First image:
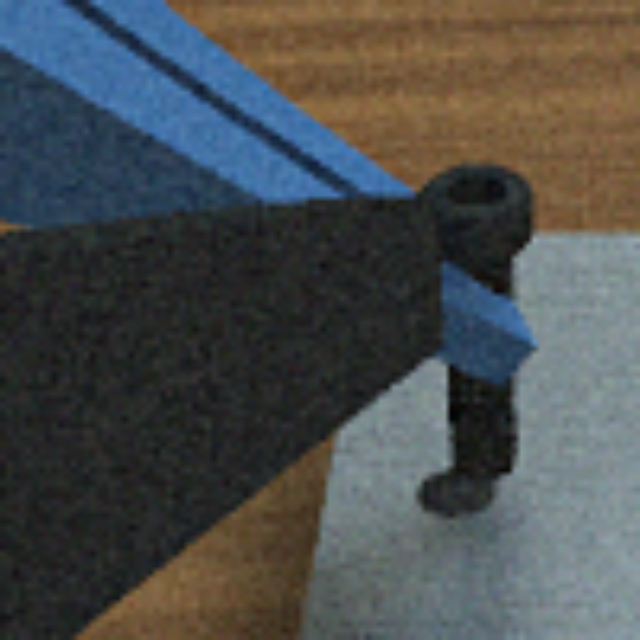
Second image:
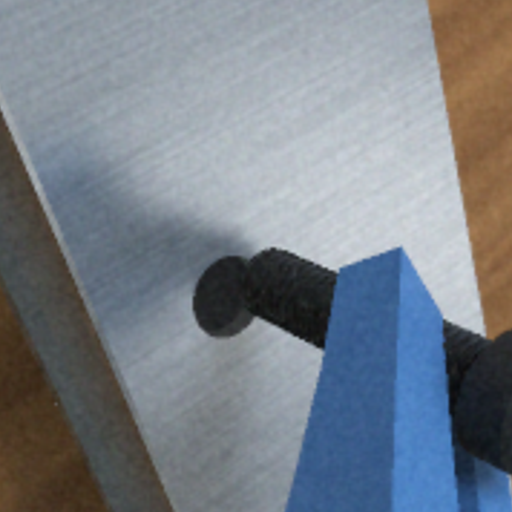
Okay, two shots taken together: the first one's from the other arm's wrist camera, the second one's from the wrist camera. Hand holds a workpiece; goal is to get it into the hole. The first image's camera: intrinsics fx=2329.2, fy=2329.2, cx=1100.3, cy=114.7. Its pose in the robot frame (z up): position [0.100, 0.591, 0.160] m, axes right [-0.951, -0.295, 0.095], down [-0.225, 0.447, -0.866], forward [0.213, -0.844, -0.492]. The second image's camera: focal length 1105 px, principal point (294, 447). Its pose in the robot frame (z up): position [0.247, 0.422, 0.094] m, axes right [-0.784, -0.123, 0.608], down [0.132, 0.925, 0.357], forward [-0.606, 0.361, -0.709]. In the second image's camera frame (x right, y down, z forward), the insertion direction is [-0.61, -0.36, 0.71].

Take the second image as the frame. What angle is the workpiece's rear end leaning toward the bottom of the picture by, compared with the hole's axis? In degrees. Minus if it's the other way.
1

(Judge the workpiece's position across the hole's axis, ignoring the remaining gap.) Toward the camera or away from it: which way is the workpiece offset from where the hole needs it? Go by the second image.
Away

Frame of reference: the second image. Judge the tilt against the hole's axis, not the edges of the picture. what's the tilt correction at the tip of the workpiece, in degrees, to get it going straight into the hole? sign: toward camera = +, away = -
-3°

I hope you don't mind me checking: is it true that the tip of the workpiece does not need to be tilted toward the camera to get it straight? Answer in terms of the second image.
Yes

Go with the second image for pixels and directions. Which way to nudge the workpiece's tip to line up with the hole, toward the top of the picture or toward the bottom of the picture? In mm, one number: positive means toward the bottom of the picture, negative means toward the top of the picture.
2.5

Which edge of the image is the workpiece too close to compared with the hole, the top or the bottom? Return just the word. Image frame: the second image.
top
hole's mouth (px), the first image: (456, 491)
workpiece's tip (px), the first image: (484, 462)
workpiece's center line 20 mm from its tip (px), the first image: (479, 286)
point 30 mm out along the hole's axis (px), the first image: (442, 213)
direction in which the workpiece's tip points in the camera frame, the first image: [-0.12, 0.84, 0.53]
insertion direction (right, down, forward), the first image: [-0.10, 0.87, 0.49]
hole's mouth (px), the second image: (228, 297)
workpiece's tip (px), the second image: (266, 281)
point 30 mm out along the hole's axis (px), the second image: (491, 419)
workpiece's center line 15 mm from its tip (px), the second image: (392, 340)
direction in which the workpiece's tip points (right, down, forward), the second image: [-0.63, -0.39, 0.67]
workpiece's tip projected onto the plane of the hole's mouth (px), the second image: (248, 273)
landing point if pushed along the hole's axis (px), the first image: (485, 484)

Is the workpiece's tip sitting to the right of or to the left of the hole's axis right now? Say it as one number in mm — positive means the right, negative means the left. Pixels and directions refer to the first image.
2.5

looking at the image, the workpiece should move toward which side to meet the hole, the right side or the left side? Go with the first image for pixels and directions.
the left side
